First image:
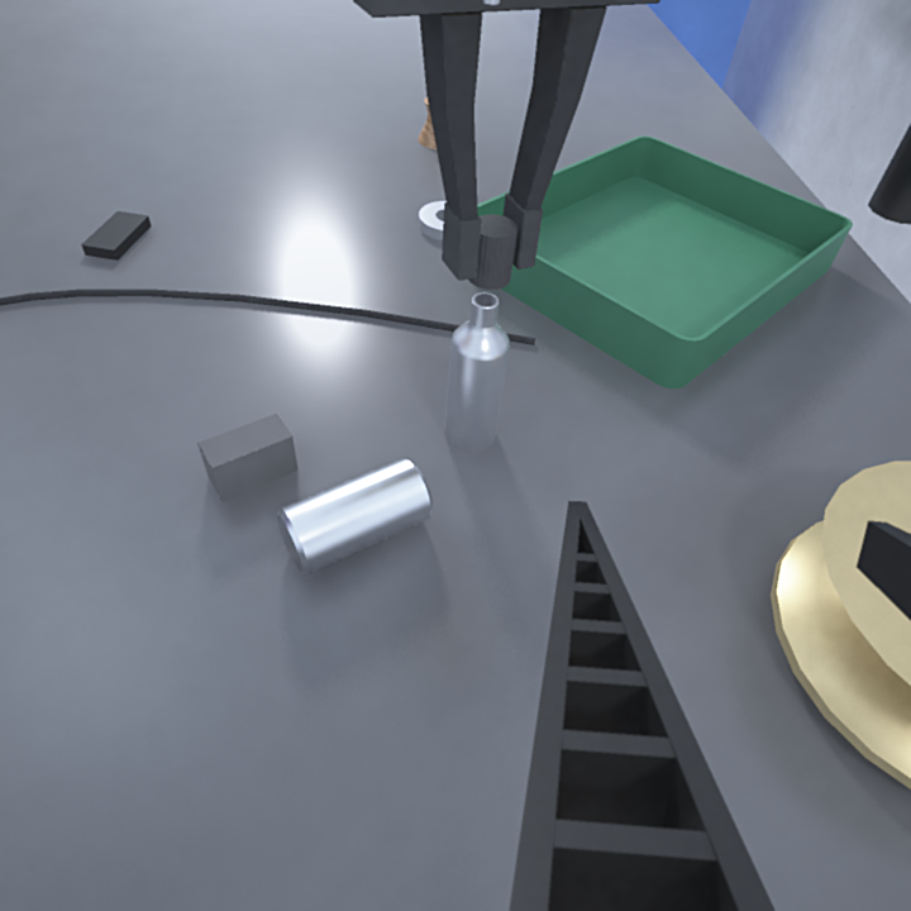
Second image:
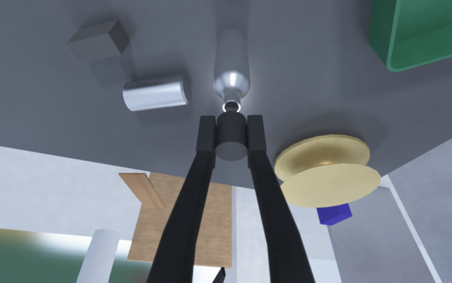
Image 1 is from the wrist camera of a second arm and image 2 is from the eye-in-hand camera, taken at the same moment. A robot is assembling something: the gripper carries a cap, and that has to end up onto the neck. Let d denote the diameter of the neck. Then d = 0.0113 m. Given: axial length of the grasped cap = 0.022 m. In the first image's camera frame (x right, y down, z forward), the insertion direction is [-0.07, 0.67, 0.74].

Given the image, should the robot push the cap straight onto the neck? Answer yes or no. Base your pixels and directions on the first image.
No. Shift the cap 0.6 mm away from the camera. Then push it straight on.
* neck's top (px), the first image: (485, 300)
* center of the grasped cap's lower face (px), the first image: (488, 277)
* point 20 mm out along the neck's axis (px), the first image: (490, 256)
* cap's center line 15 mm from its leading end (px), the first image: (492, 243)
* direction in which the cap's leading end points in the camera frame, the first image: [-0.06, 0.68, 0.73]
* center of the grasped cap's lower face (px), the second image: (231, 121)
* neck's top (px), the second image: (231, 107)
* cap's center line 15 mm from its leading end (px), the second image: (231, 141)
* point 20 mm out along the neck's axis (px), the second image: (231, 132)
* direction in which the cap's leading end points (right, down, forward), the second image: [0.02, -0.78, 0.63]
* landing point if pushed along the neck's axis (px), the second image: (231, 108)
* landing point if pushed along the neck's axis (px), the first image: (486, 301)
